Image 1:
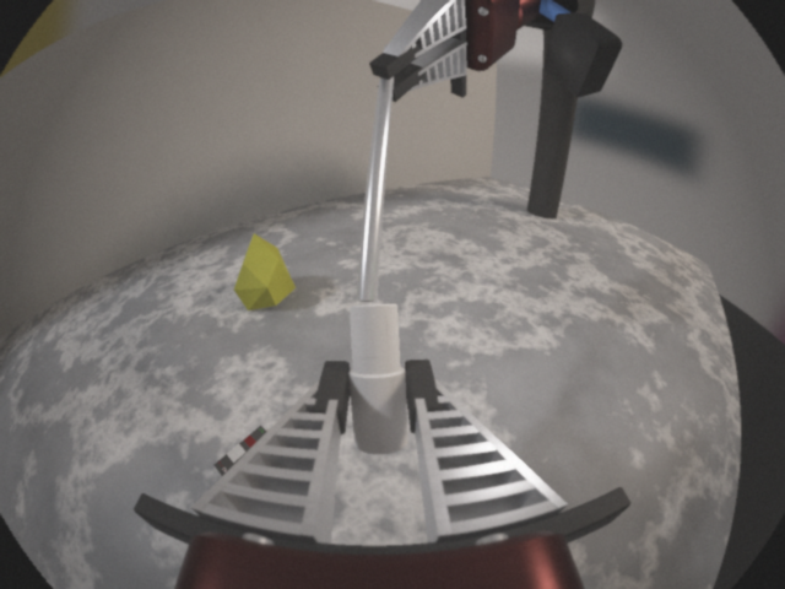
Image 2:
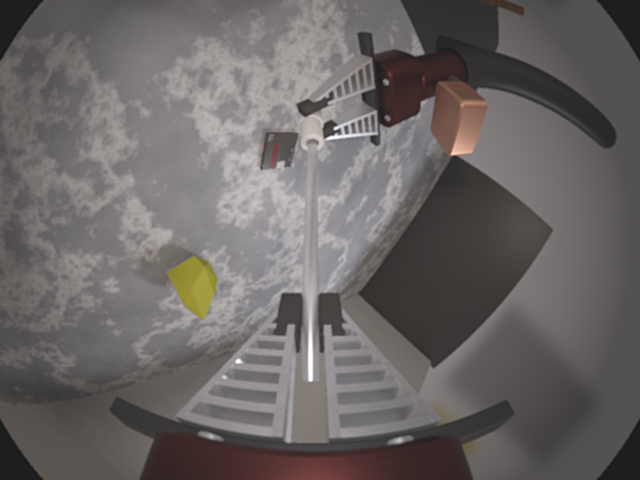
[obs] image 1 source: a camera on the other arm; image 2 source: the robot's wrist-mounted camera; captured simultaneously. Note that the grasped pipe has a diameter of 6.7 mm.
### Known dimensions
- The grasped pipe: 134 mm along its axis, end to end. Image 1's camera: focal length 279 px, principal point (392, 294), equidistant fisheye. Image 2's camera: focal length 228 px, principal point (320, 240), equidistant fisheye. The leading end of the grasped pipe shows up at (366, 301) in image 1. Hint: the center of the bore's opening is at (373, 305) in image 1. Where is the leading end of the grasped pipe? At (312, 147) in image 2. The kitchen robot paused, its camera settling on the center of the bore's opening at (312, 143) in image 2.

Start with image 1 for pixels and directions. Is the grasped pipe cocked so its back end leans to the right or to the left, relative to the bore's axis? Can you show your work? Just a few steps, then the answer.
Leading end at (366, 301)
50 mm back along its center line: (377, 167)
If it were straight, that would be at (362, 164)
The difference has a component of 14.3 px to the right
At about 2.7 px/mm, that's 14.3 / 2.7 = 5.3 mm
Its back end leans asin(5.3 / 50) = 6° that way, so its leading end points to the left
Answer: Right
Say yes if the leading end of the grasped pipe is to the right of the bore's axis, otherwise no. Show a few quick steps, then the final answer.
Leading end at (366, 301), bore at (373, 305)
Gap along the axis ≈ 1.5 mm
Pushed straight in, it lands at (367, 305)
Its miss has a component of 6.5 px to the left
Scale that way ≈ 3.07 px/mm
Offset = 6.5 / 3.07 = 2.1 mm
Answer: No
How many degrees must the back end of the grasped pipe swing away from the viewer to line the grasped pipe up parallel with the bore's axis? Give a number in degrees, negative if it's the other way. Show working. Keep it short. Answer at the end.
Leading end at (366, 301)
50 mm back along its center line: (377, 167)
If it were straight, that would be at (362, 164)
The difference has a component of 2.9 px away from the viewer
At about 1.33 px/mm, that's 2.9 / 1.33 = 2.2 mm
Its back end leans asin(2.2 / 50) = 3° that way, so its leading end points toward the viewer
Answer: -3
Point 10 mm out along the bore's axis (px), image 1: (372, 274)
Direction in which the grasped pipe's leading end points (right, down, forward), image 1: [-0.05, 0.99, -0.12]
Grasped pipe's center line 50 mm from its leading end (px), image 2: (311, 204)
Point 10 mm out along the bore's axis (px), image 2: (313, 153)
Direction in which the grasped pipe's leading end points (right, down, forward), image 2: [-0.01, -0.86, 0.51]
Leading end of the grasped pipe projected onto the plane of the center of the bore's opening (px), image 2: (312, 145)
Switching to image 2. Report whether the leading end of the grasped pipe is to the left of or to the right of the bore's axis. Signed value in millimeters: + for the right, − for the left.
-0.2
